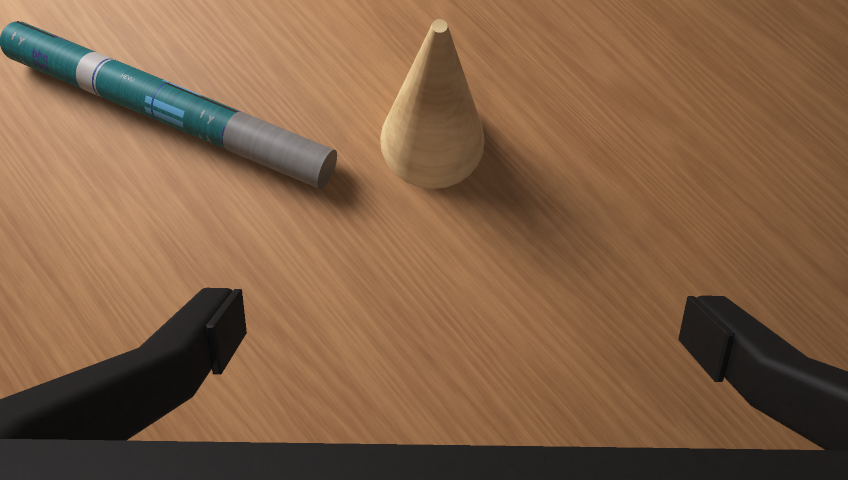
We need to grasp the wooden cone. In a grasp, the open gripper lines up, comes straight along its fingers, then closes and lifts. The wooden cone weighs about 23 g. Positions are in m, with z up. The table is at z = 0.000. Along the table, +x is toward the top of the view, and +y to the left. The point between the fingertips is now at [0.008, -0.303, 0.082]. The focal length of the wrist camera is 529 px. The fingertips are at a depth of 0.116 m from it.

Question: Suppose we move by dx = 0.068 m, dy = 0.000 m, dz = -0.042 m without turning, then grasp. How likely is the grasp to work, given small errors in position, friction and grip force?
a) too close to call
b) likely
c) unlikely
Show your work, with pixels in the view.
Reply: Open fingertips: [304, 119] and [594, 124]
Their height above the table: 0.039 m
Way in: clear.
The fingers overlap it by 0.002 m from their tips.
They only catch its edge, so the first finger pushes it aside.
Answer: c

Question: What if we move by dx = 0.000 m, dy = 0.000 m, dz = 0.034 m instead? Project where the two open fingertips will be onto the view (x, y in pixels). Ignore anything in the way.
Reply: [175, 283] and [787, 292]

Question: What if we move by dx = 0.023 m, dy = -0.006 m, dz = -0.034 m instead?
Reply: [309, 246] and [636, 251]

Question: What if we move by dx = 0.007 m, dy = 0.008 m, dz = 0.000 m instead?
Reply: [213, 281] and [644, 288]

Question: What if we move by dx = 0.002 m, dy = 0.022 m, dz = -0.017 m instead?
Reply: [180, 310] and [561, 316]
